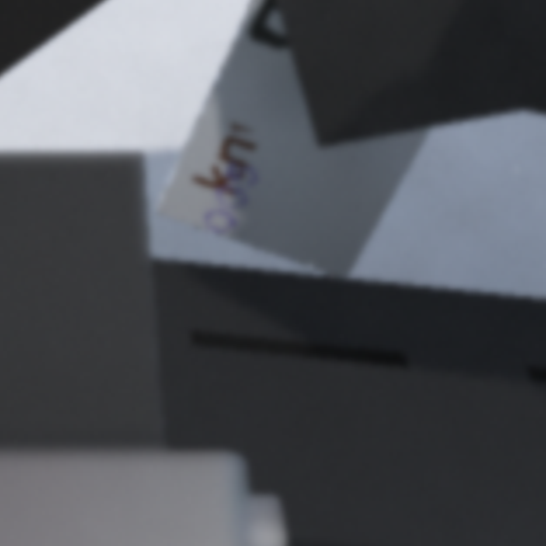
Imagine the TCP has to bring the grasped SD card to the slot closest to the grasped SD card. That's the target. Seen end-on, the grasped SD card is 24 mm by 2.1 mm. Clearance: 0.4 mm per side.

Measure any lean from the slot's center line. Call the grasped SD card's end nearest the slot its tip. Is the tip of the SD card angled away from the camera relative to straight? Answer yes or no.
no

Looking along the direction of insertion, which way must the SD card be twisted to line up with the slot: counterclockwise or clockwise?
counterclockwise

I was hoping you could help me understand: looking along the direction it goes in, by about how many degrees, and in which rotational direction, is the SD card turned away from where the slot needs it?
3° clockwise

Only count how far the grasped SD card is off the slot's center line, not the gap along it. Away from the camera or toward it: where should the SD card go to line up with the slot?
Toward it

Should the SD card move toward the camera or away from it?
toward

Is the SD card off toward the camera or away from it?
away

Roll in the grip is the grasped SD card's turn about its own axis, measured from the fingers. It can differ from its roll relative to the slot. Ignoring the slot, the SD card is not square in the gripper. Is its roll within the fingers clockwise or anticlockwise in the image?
Anticlockwise

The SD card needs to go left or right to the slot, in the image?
Right

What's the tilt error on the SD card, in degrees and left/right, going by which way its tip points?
13° left

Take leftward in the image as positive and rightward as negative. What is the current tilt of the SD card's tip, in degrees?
13°

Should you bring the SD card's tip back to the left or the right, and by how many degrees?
The right, 13°
